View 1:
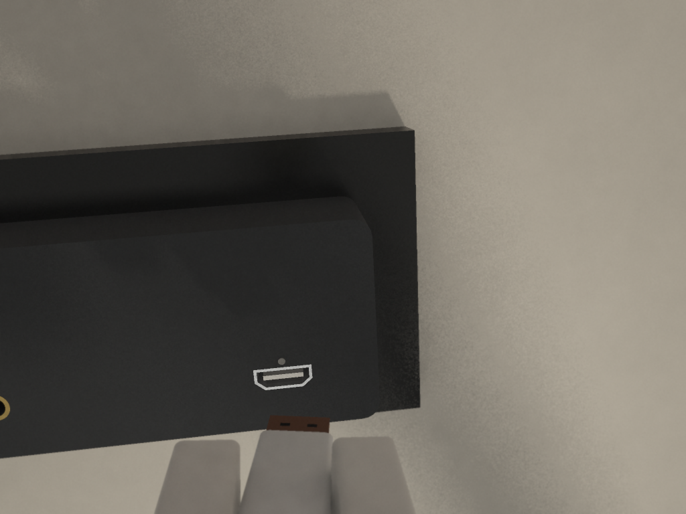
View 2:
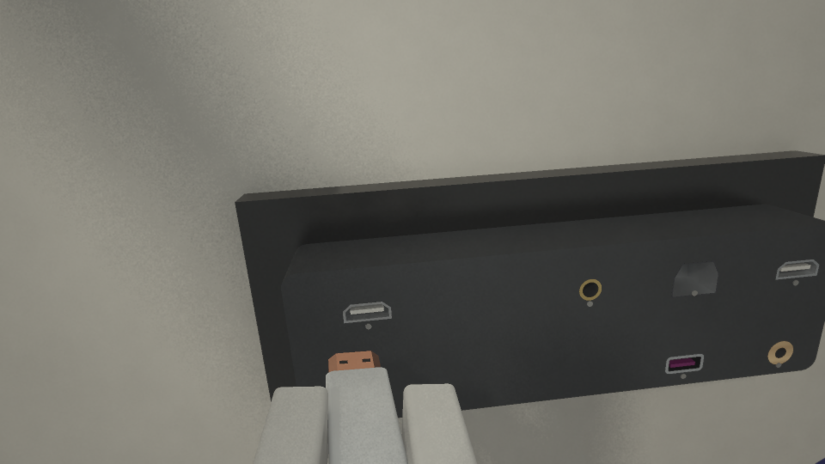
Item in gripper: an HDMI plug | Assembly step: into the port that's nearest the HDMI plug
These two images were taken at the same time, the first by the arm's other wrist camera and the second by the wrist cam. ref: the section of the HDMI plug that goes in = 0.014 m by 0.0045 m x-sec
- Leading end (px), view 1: (299, 424)
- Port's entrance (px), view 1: (283, 377)
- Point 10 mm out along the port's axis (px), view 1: (283, 397)
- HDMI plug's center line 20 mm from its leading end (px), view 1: (291, 475)
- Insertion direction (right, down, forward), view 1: [-0.10, -0.29, 0.95]
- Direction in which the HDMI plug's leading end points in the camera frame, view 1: [0.01, -0.20, 0.98]
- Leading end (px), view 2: (353, 358)
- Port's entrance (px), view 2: (367, 312)
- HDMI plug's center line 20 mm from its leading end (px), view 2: (360, 409)
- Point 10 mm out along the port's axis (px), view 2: (367, 326)
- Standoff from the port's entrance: 24.9 mm
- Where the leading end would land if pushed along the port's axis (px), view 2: (355, 316)
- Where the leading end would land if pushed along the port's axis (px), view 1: (297, 372)
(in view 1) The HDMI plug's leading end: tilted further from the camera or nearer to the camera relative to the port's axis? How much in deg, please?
5.4° further
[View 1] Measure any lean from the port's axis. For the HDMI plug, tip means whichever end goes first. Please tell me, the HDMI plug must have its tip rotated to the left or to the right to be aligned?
To the left.
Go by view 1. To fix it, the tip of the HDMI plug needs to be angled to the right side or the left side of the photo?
It needs to be angled to the left side.
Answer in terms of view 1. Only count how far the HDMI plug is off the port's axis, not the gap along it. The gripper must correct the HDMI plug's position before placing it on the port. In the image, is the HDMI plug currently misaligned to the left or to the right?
To the right
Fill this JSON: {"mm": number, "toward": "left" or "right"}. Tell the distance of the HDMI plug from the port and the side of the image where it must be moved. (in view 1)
{"mm": 4.0, "toward": "left"}
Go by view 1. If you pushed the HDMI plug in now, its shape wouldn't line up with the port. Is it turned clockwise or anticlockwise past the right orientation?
It's turned clockwise past it.
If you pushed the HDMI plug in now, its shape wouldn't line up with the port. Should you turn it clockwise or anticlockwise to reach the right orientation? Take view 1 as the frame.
Turn it anticlockwise.
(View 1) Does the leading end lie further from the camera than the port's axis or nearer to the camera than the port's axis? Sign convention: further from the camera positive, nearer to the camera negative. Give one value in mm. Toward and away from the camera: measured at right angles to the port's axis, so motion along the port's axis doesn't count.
-1.6
